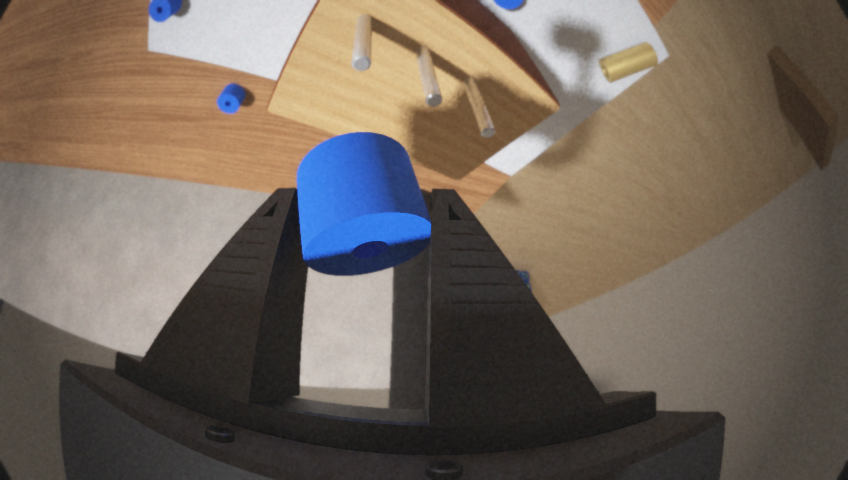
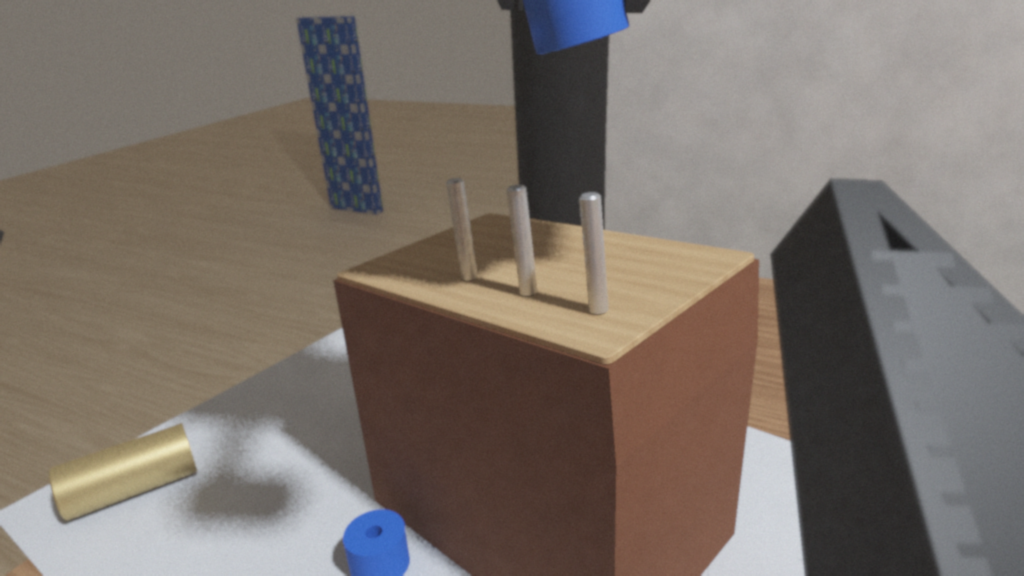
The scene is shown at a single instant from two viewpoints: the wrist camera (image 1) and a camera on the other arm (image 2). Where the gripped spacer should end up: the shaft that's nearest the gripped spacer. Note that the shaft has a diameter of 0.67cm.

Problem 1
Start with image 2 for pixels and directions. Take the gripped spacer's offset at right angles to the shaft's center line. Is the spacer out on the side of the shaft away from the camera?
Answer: Yes
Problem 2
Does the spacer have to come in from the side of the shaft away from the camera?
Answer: Yes
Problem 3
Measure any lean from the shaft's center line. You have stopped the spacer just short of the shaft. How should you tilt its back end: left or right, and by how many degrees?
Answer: Right, 9°
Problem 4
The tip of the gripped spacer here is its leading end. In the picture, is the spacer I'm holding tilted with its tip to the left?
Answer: No
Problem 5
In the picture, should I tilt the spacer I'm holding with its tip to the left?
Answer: Yes
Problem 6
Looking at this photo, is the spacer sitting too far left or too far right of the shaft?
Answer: It's sitting too far right.
